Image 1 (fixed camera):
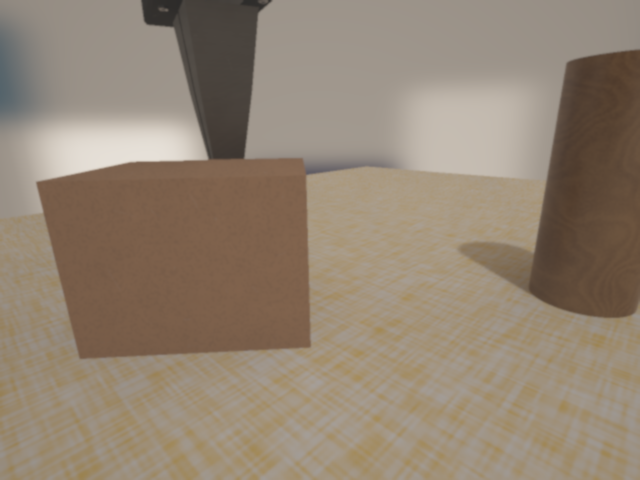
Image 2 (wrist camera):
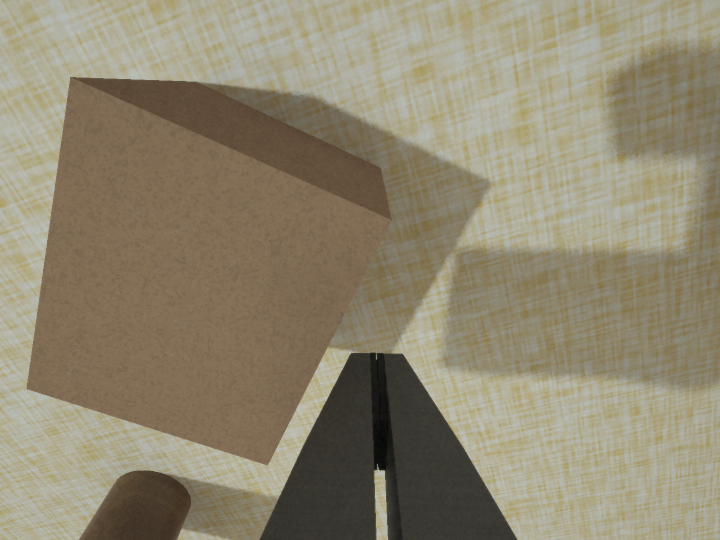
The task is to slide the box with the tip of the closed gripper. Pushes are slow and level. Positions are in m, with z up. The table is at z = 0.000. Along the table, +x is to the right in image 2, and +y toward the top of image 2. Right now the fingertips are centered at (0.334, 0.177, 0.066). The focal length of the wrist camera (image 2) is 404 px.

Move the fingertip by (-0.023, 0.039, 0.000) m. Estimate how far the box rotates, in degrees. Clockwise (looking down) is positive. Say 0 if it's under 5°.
-27
